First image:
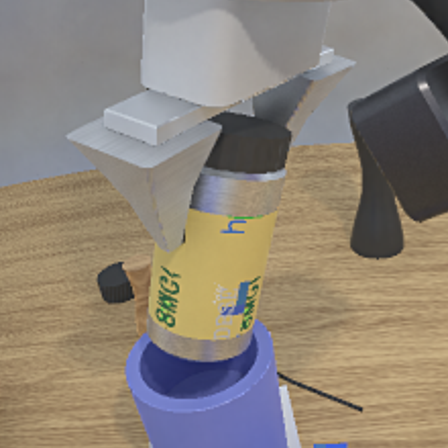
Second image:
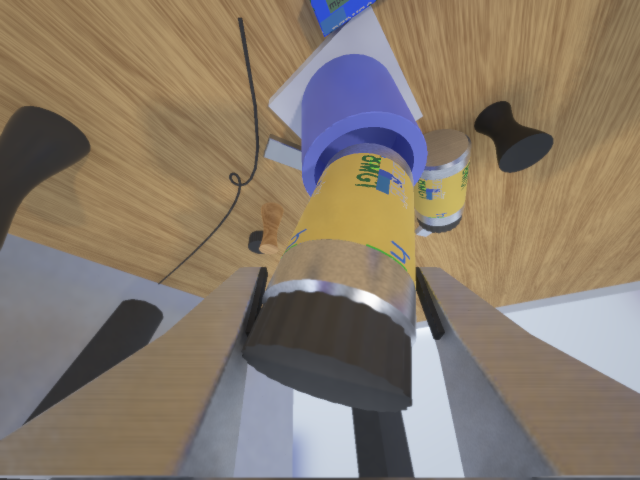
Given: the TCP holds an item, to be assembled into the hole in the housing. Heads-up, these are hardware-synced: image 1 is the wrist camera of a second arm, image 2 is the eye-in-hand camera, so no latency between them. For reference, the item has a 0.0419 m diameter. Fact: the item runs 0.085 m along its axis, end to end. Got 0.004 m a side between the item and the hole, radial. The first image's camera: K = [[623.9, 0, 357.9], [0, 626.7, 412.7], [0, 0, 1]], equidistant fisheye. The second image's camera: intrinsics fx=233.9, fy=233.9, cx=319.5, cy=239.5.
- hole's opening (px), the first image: [198, 354]
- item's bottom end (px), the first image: [198, 335]
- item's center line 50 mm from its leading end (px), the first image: [217, 216]
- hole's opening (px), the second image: [363, 174]
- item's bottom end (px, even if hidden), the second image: [366, 185]
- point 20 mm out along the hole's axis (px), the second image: [369, 202]
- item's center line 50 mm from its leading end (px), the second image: [347, 267]
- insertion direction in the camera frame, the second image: [-0.05, -0.82, 0.57]
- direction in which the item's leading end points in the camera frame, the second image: [0.26, -0.70, 0.67]
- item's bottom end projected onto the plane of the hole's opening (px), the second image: [362, 170]
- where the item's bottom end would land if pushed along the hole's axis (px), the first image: [203, 355]
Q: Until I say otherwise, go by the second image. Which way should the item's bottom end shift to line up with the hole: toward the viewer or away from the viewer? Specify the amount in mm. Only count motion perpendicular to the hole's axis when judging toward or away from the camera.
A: away, 2.3 mm
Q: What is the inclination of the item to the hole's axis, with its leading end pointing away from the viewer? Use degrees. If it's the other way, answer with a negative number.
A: 14
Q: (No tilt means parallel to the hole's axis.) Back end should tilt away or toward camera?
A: away
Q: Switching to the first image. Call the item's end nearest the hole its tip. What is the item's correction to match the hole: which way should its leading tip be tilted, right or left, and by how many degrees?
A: Right, 19 degrees
